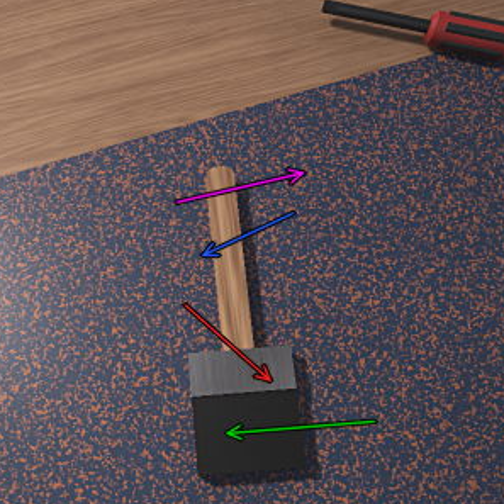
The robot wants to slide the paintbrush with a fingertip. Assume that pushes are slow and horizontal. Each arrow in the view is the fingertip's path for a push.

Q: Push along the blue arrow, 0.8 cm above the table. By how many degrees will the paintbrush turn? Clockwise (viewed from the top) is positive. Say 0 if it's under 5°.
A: -17

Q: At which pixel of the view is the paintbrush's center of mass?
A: [238, 351]

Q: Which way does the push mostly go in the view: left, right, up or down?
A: left
